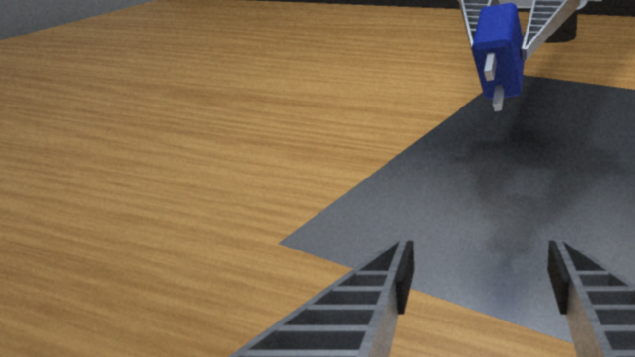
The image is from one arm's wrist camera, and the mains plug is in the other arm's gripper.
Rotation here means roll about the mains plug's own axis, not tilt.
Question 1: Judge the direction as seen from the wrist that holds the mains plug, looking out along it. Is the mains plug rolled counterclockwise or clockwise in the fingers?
Clockwise
